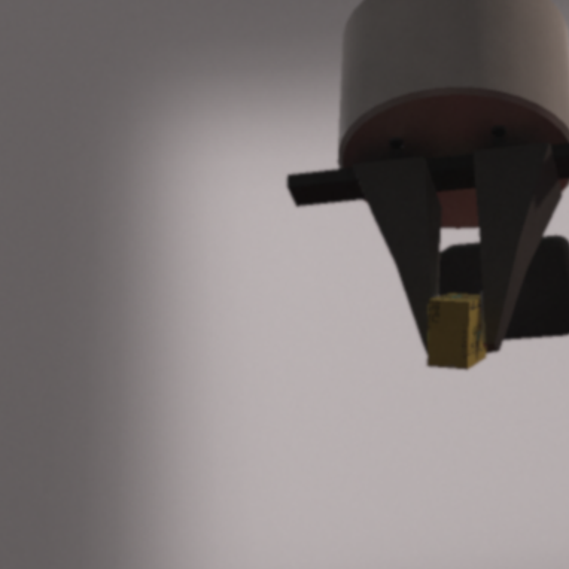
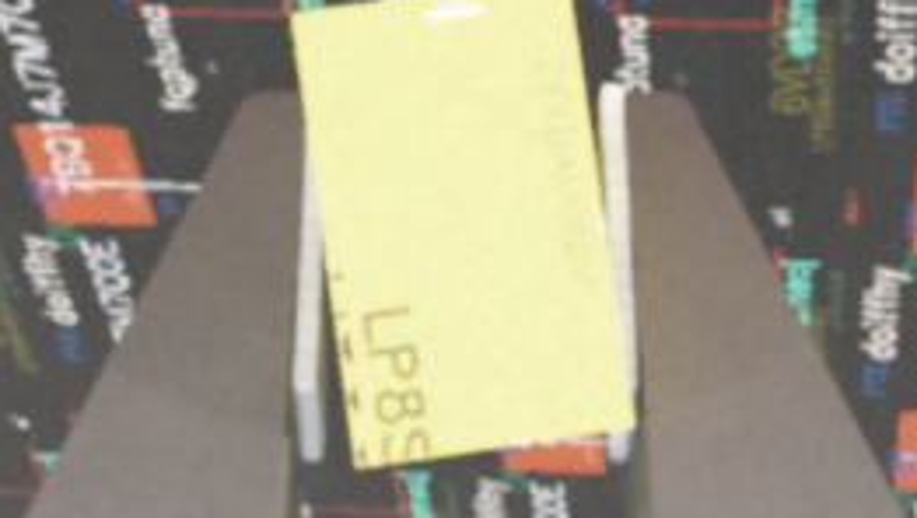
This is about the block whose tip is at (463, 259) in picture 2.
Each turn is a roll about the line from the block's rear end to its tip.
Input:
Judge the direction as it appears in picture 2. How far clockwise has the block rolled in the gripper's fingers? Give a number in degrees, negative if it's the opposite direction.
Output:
-8
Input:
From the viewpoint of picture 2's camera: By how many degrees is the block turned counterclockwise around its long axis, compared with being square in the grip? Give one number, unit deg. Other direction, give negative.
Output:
8
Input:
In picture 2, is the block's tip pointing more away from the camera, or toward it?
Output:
Away
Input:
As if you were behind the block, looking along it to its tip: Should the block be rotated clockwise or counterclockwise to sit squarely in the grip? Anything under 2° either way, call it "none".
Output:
Clockwise
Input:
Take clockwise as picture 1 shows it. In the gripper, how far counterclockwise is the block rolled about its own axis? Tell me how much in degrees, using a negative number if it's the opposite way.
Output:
-8
